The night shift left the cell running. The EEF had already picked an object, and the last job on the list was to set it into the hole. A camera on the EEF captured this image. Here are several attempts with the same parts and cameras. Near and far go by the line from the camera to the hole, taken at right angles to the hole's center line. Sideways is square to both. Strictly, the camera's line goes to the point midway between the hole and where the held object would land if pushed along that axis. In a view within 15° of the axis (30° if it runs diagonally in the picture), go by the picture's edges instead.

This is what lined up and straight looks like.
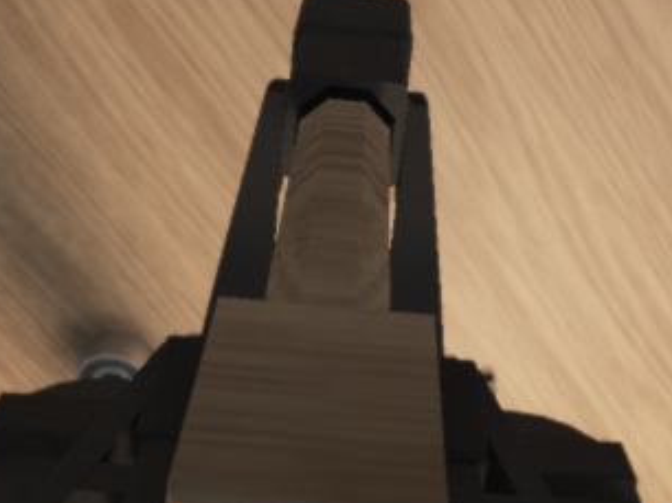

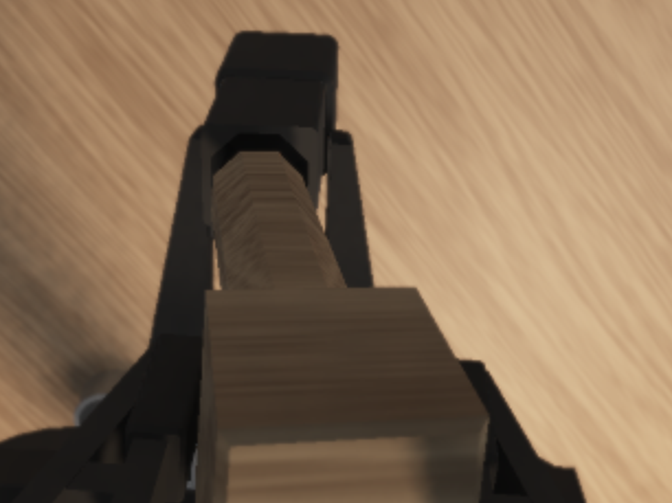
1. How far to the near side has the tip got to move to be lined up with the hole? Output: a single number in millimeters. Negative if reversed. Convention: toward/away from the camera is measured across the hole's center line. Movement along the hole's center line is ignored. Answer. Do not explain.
+0.6
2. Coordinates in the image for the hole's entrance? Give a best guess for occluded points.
(259, 177)

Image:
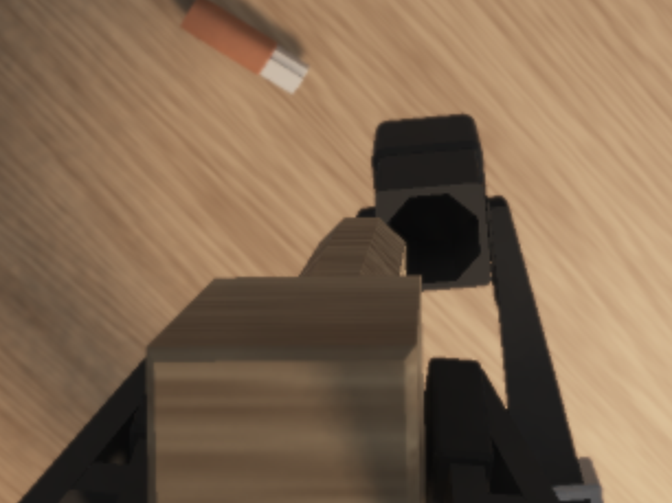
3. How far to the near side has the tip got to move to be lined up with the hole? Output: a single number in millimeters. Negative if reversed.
+0.6
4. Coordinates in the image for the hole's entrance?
(433, 239)

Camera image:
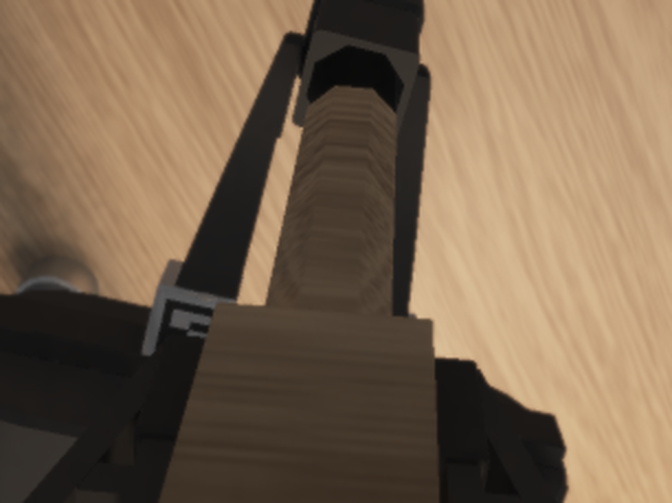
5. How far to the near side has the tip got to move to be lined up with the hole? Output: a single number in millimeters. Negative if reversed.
-0.9
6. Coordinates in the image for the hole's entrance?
(355, 90)

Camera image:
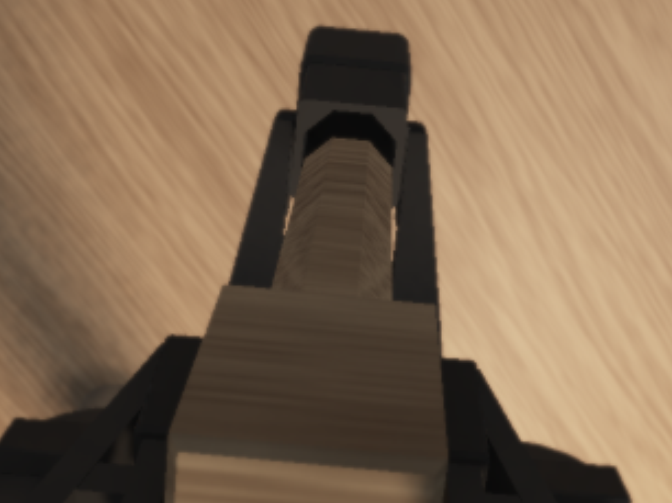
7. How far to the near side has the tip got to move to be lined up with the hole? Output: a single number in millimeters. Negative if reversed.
-0.4
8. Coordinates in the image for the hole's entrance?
(348, 155)

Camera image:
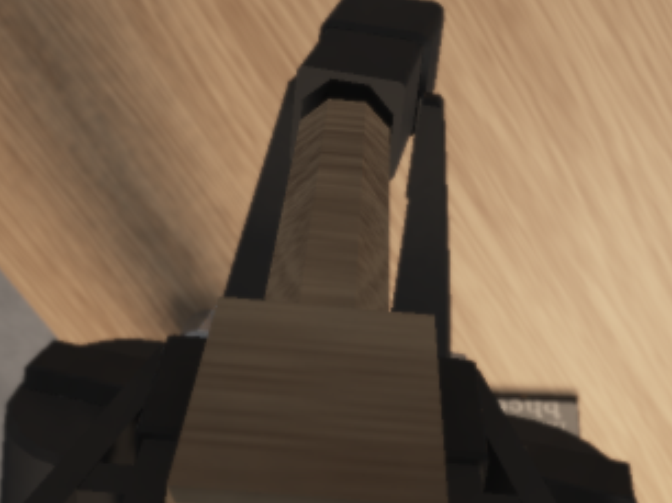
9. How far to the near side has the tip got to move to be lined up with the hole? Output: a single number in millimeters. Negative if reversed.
-3.4
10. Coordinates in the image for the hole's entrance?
(346, 124)

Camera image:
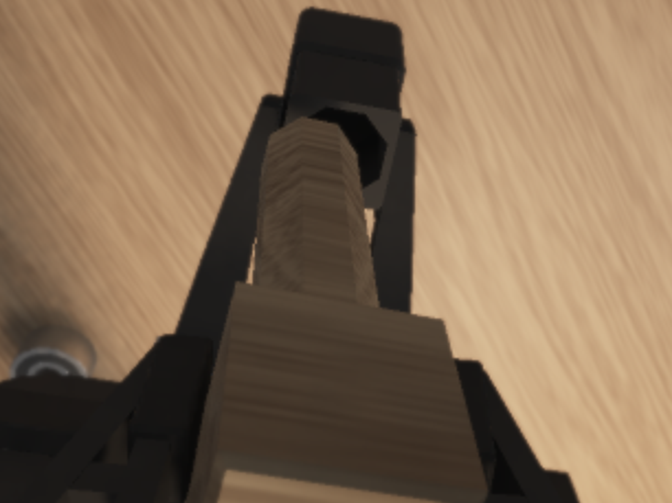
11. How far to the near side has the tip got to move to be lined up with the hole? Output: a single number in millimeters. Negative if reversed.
-1.5
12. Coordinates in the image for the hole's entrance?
(336, 153)

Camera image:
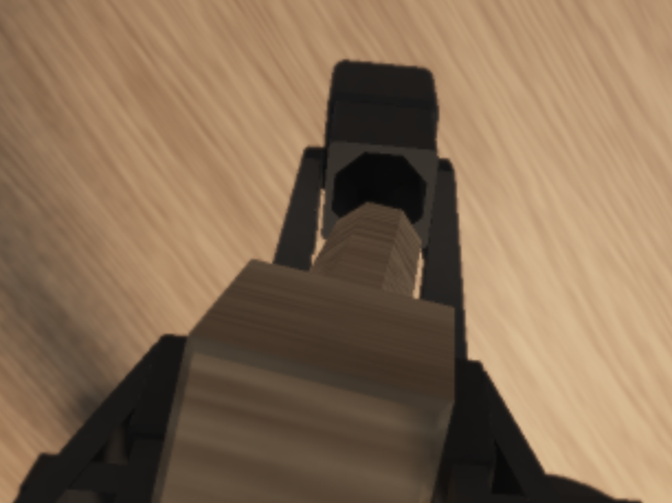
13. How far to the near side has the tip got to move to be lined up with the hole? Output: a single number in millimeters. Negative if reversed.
+4.4
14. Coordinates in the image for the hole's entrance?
(379, 196)
